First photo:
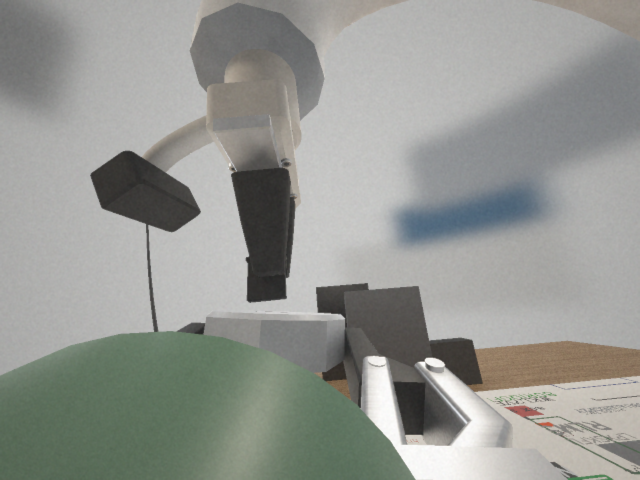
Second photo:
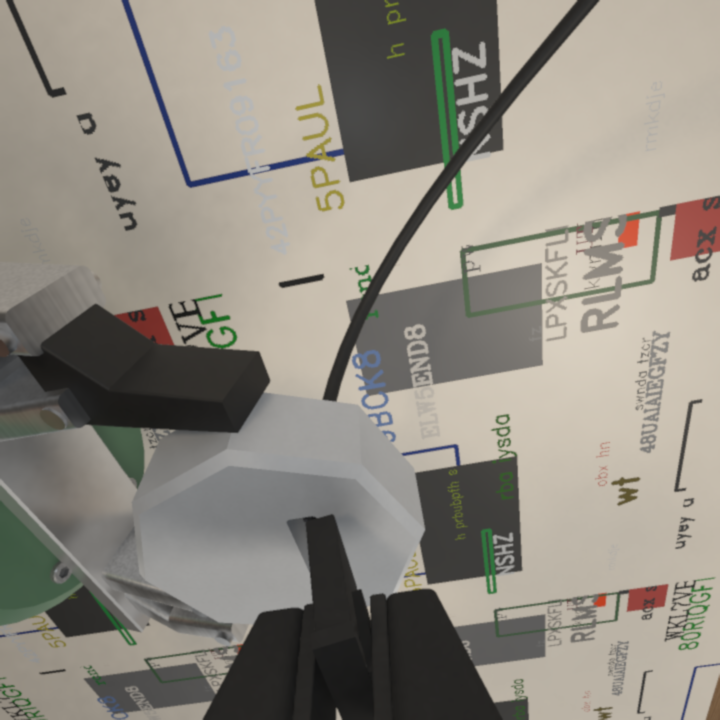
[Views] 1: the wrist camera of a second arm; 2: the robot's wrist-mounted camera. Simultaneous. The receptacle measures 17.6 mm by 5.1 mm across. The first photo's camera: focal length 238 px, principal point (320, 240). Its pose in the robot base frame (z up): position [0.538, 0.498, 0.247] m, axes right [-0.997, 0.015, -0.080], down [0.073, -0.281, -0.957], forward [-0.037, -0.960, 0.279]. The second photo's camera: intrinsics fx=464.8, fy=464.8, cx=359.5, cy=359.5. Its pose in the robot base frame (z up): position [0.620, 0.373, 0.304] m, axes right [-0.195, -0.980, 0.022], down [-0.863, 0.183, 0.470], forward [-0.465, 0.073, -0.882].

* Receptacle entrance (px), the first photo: (275, 311)
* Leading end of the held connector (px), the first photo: (267, 300)
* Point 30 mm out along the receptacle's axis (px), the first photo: (280, 242)
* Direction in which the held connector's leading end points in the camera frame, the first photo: [0.10, 0.90, -0.42]
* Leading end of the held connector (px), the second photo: (332, 554)
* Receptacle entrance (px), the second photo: (313, 549)
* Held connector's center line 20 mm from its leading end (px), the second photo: (351, 685)
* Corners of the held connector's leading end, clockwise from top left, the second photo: (304, 520), (333, 512), (356, 585), (330, 593)
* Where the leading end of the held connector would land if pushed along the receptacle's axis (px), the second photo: (332, 528)
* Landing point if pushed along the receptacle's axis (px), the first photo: (266, 311)
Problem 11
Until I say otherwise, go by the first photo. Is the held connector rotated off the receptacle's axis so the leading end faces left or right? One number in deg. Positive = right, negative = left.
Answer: 5.8
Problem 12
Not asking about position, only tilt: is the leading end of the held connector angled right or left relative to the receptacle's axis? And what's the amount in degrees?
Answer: Right, 5.8 degrees
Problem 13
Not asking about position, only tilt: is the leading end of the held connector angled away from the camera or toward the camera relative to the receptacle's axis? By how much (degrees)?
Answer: Toward, 10.3 degrees
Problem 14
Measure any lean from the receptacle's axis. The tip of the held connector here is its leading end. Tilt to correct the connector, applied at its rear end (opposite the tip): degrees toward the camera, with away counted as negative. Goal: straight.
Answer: 10.3°
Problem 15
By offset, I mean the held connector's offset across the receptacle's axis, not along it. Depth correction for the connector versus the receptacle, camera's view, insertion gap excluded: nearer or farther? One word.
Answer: nearer
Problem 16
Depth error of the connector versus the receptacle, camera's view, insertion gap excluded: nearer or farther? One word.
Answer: farther
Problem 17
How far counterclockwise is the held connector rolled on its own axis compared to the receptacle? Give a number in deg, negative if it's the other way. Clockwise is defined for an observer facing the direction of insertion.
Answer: 0.0
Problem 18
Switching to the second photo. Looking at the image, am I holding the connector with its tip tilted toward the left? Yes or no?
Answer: Yes
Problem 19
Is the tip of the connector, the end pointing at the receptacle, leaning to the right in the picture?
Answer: No
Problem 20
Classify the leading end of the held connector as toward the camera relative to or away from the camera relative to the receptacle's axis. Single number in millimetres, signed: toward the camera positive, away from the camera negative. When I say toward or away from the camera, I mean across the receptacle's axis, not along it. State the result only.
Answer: 5.7
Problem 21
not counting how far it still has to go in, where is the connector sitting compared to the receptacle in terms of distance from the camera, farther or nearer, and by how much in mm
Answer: nearer, 5.7 mm
